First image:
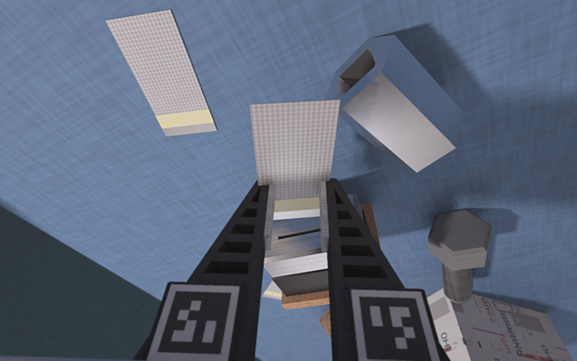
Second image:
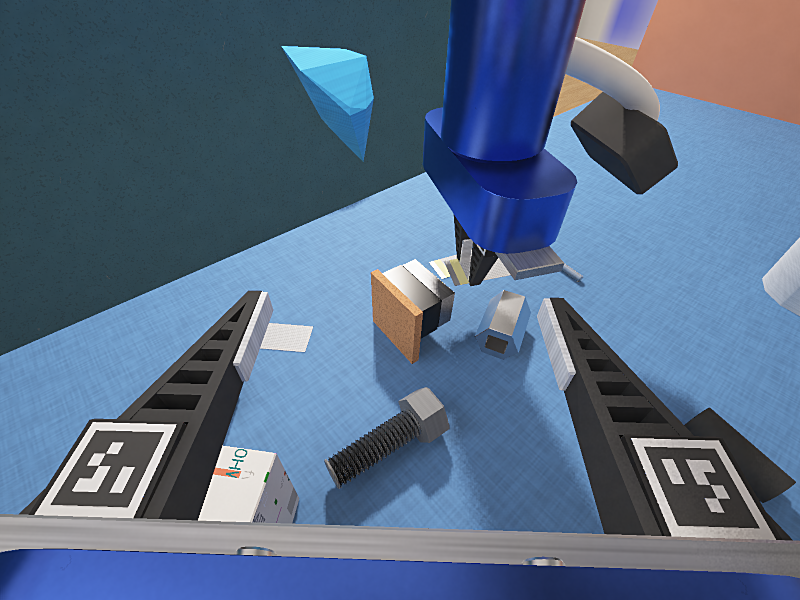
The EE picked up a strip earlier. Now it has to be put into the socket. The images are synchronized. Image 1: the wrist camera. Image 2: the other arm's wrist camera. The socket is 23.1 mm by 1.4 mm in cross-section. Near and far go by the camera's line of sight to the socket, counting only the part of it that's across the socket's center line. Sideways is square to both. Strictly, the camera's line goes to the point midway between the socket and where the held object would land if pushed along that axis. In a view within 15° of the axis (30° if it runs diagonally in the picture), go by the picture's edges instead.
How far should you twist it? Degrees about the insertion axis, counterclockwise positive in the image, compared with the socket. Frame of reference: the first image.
-7.7

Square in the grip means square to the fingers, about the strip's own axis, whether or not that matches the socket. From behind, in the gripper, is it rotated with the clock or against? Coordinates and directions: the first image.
against

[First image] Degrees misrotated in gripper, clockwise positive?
-7.7°

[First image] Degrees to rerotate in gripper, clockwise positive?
+7.7°

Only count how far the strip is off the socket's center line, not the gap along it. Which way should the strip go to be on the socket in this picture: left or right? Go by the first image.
right

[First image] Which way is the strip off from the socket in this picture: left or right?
left

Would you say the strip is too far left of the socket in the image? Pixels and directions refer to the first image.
Yes

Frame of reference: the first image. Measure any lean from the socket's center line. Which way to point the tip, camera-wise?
Toward the camera.

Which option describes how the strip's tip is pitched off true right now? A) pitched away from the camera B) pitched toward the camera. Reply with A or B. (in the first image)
A

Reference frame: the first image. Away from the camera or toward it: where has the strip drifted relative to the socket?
Toward it

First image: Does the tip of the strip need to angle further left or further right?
Further right

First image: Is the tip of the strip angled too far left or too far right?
Too far left
